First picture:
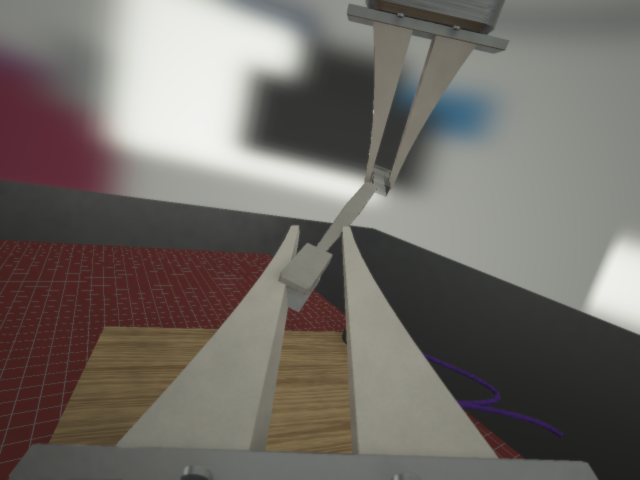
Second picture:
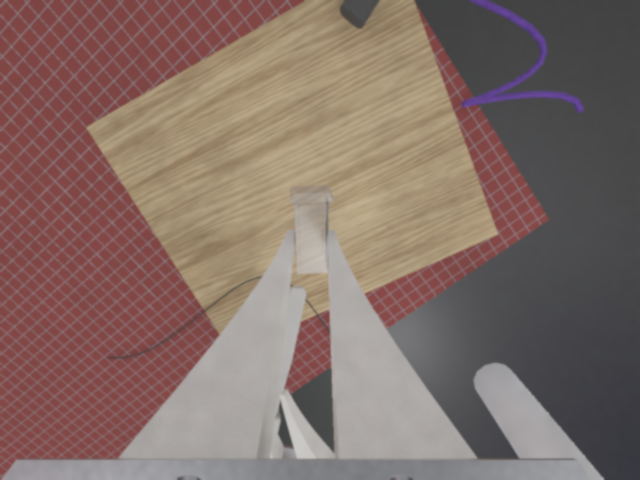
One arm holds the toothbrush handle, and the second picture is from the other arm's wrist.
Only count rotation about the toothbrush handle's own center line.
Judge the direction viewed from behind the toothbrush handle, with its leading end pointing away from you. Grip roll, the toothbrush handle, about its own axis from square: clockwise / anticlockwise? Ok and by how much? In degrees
Clockwise, 18°
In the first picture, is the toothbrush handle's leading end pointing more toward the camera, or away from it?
Away
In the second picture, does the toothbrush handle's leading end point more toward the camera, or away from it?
Toward
